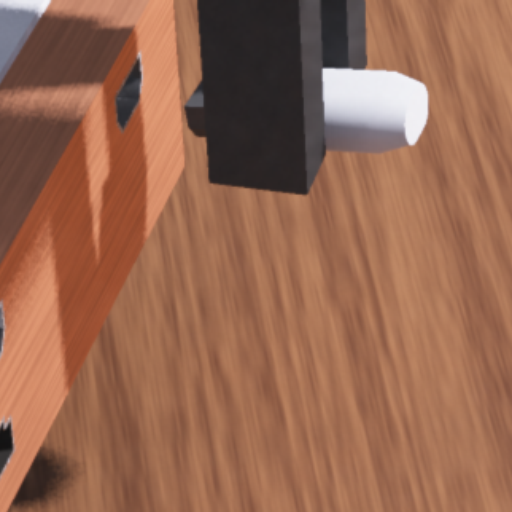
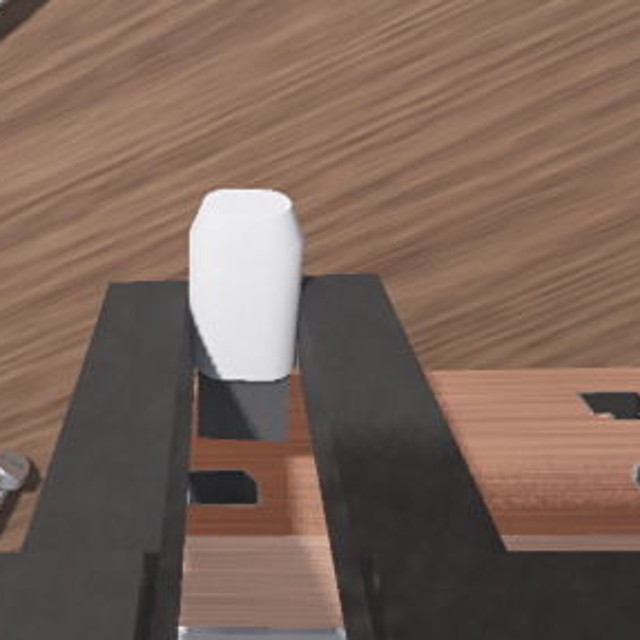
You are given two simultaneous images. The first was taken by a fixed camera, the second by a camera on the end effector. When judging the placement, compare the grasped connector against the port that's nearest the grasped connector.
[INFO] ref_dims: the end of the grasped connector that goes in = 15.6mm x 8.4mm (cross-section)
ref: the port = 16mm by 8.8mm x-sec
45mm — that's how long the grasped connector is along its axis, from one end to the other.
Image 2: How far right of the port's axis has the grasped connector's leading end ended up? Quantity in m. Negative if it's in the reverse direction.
+0.0056
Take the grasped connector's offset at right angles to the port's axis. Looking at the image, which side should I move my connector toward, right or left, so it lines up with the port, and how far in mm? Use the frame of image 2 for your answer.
Left, 5.6 mm
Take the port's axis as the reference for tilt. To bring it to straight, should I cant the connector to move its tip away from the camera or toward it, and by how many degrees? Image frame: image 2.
Tip toward the camera, 7°
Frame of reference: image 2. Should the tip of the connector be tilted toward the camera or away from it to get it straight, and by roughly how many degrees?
Toward the camera, 7°
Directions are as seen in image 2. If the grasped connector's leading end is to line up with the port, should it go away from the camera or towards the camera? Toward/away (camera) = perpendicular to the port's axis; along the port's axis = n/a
Away
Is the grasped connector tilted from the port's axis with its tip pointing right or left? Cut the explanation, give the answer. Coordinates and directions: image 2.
Left
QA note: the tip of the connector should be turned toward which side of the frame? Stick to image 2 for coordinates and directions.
Right
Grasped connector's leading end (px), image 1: x=200, y=103
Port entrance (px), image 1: x=129, y=95
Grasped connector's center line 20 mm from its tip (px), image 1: x=296, y=108
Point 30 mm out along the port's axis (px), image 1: x=274, y=113
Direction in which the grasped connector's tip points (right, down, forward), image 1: [-0.95, -0.08, 0.31]
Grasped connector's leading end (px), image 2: x=241, y=423
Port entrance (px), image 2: x=215, y=487
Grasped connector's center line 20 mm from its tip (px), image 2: x=243, y=331
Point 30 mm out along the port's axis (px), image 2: x=205, y=346
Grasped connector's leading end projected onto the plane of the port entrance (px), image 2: x=245, y=502
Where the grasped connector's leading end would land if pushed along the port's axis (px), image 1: x=119, y=93
